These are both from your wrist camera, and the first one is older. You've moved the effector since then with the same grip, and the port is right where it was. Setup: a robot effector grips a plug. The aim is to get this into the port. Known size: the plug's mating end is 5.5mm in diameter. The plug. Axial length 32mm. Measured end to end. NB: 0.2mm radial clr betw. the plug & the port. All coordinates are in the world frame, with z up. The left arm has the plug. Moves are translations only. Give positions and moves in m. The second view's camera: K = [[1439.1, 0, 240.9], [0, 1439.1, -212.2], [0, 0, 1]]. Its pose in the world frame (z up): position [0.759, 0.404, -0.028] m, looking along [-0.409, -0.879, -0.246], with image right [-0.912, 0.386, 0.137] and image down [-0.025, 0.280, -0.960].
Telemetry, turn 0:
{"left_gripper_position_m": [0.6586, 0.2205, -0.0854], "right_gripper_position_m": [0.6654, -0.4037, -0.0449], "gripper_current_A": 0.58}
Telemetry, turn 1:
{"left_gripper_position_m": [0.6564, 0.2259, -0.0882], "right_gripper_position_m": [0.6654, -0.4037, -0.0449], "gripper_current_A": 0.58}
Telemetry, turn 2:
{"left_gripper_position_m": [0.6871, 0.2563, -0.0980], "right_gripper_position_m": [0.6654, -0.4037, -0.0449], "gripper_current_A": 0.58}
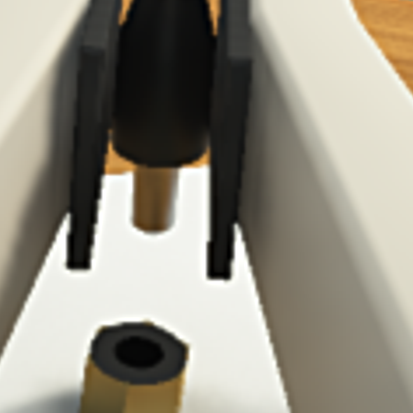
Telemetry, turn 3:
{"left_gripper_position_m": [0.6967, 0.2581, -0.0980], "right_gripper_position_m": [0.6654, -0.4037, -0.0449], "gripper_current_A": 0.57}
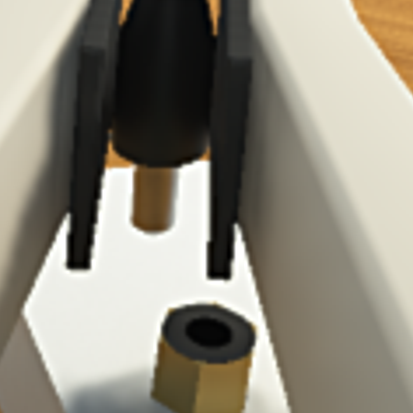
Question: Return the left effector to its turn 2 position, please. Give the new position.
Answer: [0.6871, 0.2563, -0.0980]
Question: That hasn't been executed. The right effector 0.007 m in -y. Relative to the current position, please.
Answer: [0.0000, -0.0070, 0.0000]
